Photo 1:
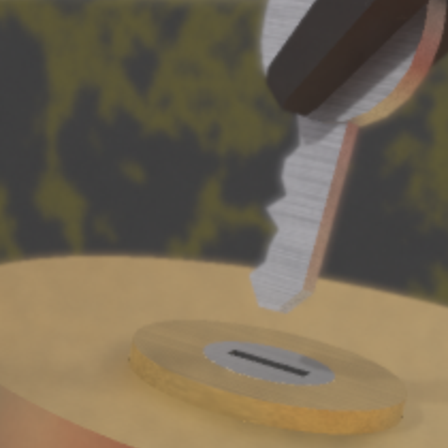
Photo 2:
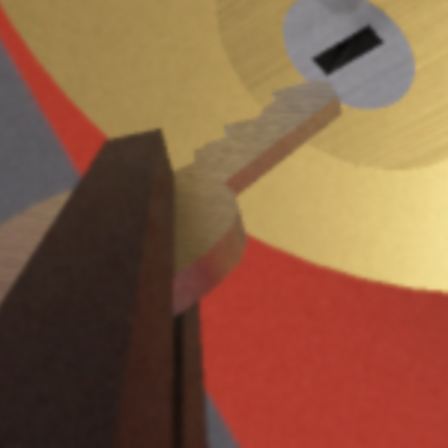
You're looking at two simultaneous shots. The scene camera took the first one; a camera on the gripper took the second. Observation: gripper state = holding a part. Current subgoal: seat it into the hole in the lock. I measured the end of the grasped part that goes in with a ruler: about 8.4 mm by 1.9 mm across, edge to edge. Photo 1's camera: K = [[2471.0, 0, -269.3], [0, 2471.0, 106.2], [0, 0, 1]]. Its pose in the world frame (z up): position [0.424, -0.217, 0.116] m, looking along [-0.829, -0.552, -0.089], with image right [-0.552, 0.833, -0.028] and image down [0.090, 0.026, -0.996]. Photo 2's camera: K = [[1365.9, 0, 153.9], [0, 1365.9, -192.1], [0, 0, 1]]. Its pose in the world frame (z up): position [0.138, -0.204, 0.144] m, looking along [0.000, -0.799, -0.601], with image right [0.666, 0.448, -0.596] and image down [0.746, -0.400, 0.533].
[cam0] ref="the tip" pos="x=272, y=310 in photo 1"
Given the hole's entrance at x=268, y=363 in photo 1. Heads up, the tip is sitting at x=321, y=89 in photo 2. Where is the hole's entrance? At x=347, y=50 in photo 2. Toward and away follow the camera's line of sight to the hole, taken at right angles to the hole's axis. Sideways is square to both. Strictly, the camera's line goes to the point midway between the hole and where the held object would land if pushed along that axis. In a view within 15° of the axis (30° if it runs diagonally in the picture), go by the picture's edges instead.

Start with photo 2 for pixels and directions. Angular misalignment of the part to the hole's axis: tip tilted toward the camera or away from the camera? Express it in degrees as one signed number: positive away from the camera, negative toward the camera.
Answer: 4

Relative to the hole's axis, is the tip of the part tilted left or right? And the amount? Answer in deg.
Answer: Right, 13 deg

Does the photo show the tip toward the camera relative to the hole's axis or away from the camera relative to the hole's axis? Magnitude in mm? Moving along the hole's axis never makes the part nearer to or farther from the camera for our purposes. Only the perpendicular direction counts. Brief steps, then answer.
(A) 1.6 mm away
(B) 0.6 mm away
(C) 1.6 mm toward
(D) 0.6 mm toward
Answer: Photo 2: tip at x=321, y=89, hole at x=347, y=50
Photo 1: tip at x=272, y=310, hole at x=268, y=363
Let g be the gap along the axis, d the offset away from photo 2's camera, and s the offset to the right in photo 2
s ≈ 0.1 mm
In photo 2 it looks 4.6 mm out along the axis: 0.69 g + 0.72 d = 4.6
In photo 1 it looks 5.8 mm out along the axis: 0.97 g - 0.26 s = 5.8
Solving: g = 6.0 mm, d = 0.6 mm
So: B

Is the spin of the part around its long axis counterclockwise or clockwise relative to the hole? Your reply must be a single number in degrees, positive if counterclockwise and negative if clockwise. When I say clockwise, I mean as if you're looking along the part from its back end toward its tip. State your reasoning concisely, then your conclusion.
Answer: Across its tip, its midline runs from x=319, y=81 to x=324, y=98
Matched to the hole, that would run from x=316, y=81 to x=327, y=98
So it's rolled about 25° clockwise
So: -25
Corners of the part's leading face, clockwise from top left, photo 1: x=258, y=306, x=270, y=309, x=286, y=313, x=275, y=310
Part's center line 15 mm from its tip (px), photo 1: x=308, y=177
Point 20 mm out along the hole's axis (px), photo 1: x=303, y=187
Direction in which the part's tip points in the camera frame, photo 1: [-0.26, 0.96, 0.00]
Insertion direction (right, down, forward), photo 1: [-0.14, 0.97, 0.20]
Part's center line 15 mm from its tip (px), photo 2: x=231, y=157
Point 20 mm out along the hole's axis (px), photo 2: x=262, y=176
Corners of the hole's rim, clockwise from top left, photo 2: x=311, y=58, x=368, y=23, x=385, y=42, x=327, y=76
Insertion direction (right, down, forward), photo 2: [0.49, -0.44, 0.75]
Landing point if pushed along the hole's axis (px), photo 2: x=345, y=54
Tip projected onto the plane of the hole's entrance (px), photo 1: x=262, y=362
